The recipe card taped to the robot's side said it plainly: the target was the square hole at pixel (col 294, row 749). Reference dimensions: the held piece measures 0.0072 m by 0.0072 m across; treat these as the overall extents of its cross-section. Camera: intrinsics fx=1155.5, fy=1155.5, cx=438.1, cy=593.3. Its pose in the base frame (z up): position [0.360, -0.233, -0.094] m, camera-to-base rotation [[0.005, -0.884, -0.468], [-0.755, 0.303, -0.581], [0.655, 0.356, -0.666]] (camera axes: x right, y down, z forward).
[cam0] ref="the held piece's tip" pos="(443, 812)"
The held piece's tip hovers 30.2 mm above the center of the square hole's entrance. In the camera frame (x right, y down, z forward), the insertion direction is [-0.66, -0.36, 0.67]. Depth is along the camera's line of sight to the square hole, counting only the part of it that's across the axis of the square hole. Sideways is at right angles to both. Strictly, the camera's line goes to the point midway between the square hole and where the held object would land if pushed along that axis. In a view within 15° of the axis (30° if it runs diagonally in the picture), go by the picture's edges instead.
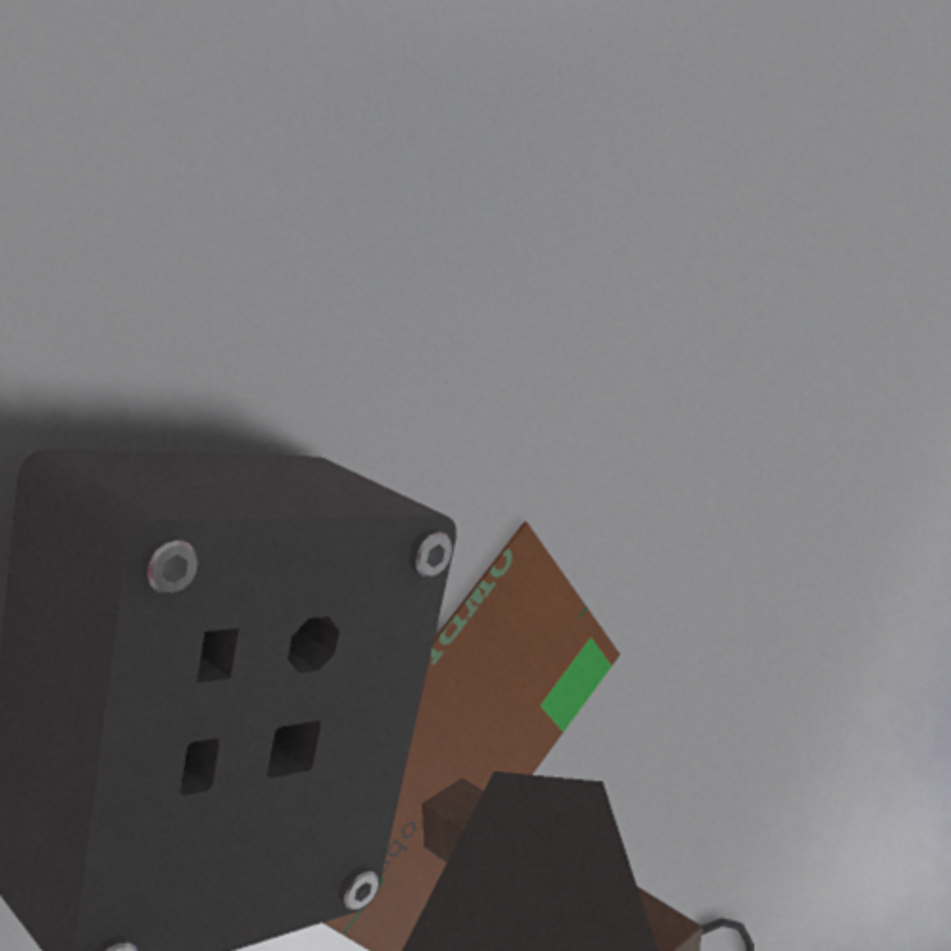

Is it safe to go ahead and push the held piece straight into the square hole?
Not yet. Tilt the held piece's tail end 2.4° down in the image, pivoting on its tip. Roll it 17.9° clockwise, as seen from its tail end. Shift the held piece 5 mm down in the image and 4 mm away from the camera. Then guide it straight in.

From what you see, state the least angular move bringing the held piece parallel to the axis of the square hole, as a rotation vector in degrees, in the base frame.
[-3, -1, 0]

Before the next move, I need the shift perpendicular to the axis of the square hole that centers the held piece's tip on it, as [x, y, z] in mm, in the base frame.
[-6.2, 1.7, 0.0]

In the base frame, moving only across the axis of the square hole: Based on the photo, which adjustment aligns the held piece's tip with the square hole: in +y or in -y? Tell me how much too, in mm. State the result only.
2 mm +y

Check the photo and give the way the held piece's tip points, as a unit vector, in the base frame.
[-0.01, 0.04, -1.00]

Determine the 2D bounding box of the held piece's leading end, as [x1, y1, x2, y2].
[420, 775, 464, 848]

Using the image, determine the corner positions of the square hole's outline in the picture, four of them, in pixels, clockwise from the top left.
(275, 727), (322, 719), (312, 770), (265, 779)

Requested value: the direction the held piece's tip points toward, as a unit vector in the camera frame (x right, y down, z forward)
[-0.69, -0.33, 0.65]

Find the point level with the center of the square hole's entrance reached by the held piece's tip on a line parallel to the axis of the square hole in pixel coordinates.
(301, 708)
